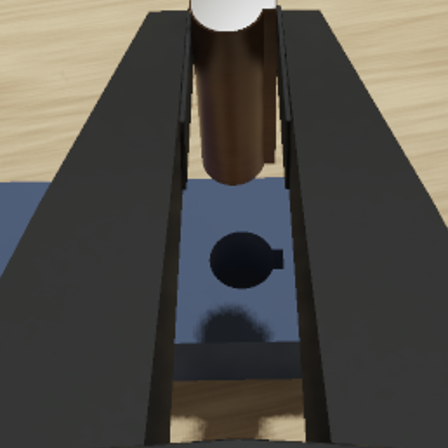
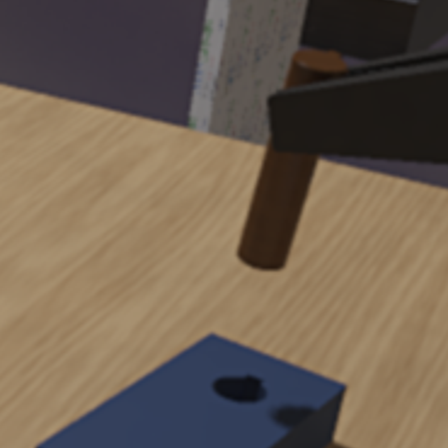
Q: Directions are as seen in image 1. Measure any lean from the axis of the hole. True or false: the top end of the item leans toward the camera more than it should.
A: True
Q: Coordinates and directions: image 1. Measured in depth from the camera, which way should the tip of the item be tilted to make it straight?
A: Toward the camera
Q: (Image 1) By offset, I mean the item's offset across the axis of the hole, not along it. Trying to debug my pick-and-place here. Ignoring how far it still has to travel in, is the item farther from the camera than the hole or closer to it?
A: Farther
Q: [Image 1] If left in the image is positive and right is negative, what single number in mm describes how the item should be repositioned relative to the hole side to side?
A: -1 mm
